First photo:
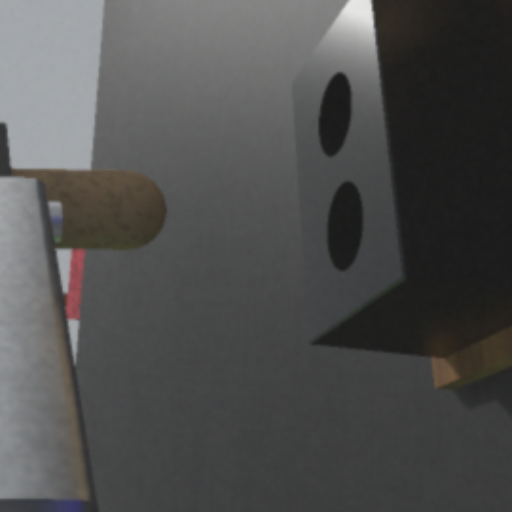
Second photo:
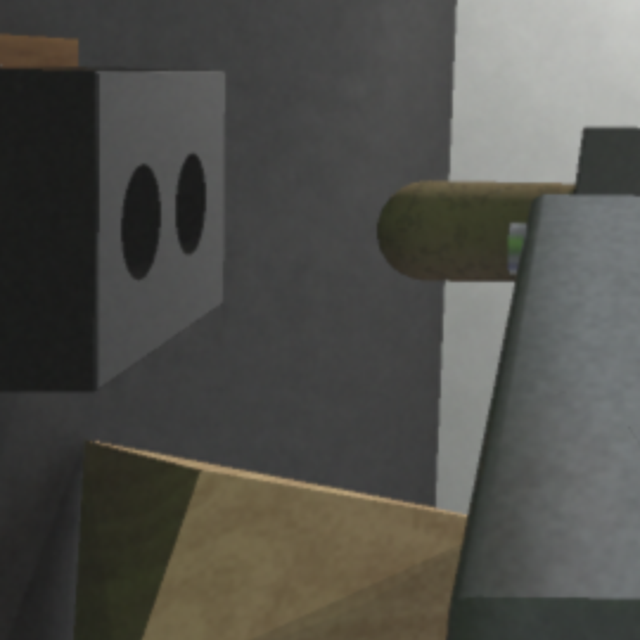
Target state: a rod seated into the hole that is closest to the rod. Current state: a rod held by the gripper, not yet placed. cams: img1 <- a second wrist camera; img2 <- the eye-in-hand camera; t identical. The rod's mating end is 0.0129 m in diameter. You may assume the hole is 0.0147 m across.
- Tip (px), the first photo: (164, 210)
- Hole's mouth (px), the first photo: (344, 225)
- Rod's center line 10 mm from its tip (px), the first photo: (103, 209)
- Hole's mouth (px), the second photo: (142, 221)
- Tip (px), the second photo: (378, 229)
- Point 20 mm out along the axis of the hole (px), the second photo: (304, 224)
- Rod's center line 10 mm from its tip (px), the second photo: (456, 231)
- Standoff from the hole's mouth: 29.4 mm
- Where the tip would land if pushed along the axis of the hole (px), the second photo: (139, 226)
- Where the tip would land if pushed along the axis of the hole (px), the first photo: (345, 229)
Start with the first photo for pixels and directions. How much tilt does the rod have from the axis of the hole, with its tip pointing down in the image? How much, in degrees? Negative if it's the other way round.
-5
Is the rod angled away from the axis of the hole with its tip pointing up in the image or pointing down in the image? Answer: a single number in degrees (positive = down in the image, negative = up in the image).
-5
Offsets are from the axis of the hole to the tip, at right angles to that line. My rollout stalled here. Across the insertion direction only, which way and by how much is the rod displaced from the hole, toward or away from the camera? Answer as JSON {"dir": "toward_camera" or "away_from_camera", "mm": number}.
{"dir": "toward_camera", "mm": 0.7}
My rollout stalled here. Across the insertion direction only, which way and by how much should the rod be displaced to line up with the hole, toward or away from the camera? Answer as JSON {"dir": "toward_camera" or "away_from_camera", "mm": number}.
{"dir": "away_from_camera", "mm": 0.7}
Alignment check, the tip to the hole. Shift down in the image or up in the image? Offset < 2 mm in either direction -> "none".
none
